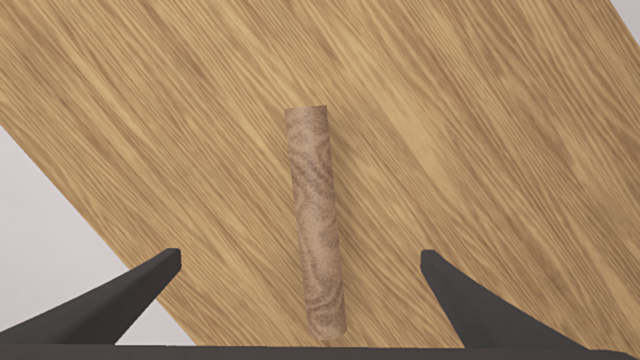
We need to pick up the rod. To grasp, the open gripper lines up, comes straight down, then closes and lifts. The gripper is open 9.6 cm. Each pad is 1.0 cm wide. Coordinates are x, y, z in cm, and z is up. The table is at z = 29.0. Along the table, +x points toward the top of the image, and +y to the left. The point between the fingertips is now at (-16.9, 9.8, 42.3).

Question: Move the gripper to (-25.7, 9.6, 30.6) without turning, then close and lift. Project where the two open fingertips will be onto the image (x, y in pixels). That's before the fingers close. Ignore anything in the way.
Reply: (248, 317) and (381, 318)

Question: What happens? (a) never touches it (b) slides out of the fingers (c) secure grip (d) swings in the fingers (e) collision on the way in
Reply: c
